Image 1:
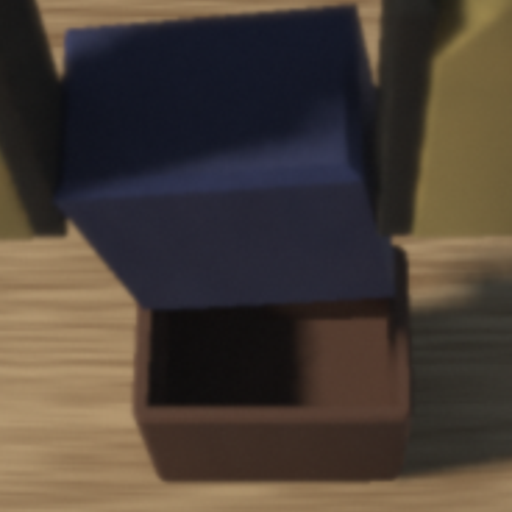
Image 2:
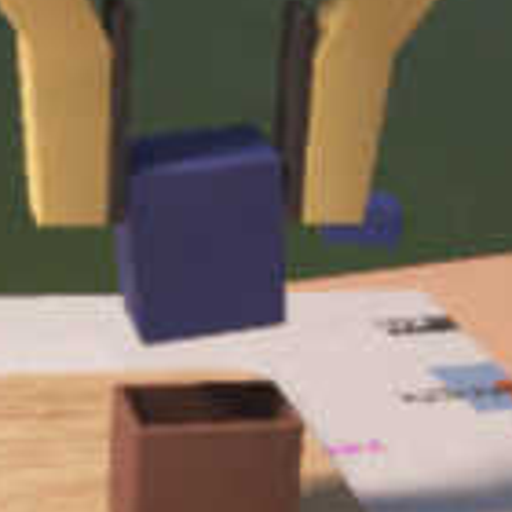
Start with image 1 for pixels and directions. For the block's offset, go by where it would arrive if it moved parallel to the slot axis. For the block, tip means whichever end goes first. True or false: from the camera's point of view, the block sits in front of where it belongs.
False
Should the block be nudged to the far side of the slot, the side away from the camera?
No
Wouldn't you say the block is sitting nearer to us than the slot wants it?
No
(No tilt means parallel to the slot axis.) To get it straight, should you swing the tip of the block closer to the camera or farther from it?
closer
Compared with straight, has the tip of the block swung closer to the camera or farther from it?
farther
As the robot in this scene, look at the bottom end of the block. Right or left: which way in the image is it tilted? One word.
right
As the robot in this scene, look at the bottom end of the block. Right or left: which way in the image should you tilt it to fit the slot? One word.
left
